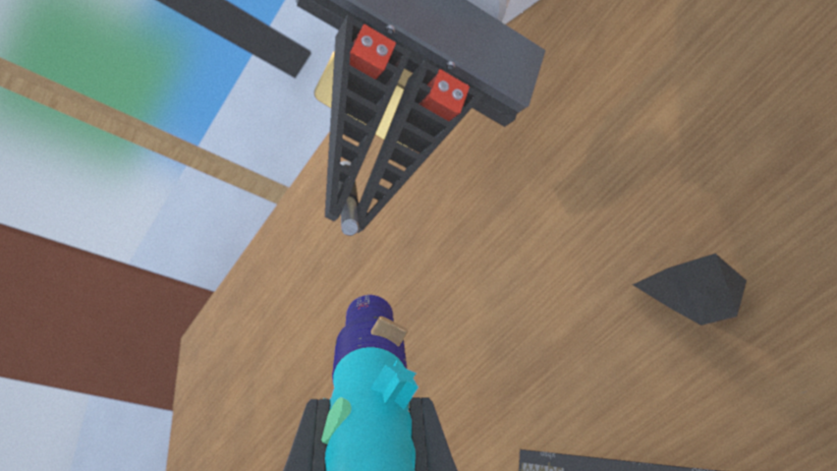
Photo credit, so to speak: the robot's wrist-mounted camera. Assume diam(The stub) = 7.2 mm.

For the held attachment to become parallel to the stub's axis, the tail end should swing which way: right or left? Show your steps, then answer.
Leading end at (369, 315)
50 mm back along its center line: (370, 435)
If it were straight, that would be at (385, 442)
The difference has a component of 14.3 px left
At about 5.02 px/mm, that's 14.3 / 5.02 = 2.8 mm
Its tail end leans asin(2.8 / 50) = 3° that way, so its leading end points right
Answer: right
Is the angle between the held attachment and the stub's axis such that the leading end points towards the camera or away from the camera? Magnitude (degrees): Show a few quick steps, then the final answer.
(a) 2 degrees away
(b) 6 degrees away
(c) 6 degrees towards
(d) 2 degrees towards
If it were straight, the held attachment would be seen about 30° from end-on
It's seen about 28° from end-on
Its tail end leans 30 - 28 = 2° towards the camera, so its leading end points away from the camera
Answer: a
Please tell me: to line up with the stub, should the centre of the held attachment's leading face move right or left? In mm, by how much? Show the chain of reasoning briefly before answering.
Leading end at (369, 315), stub at (350, 228)
Gap along the axis ≈ 69.1 mm
Pushed straight on, it lands at (358, 228)
Its miss has a component of 8.6 px right
Scale that way ≈ 2.49 px/mm
Offset = 8.6 / 2.49 = 3.5 mm
Answer: left, 3.5 mm
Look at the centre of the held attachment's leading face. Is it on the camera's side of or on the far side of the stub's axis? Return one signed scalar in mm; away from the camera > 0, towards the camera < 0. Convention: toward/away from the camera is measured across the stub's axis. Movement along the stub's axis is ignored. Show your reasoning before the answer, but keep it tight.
Leading end at (369, 315), stub at (350, 228)
Gap along the axis ≈ 69.1 mm
Pushed straight on, it lands at (358, 228)
Its miss has a component of 0.9 px away from the camera
Scale that way ≈ 2.32 px/mm
Offset = 0.9 / 2.32 = 0.4 mm
Answer: 0.4
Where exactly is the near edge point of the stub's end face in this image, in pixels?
(349, 221)
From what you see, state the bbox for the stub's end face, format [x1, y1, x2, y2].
[342, 221, 357, 235]
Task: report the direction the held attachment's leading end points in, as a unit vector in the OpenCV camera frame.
[-0.03, -0.30, 0.95]
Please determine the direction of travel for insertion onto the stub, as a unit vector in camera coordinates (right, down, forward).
[-0.09, -0.33, 0.94]
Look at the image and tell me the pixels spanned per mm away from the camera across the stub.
2.3
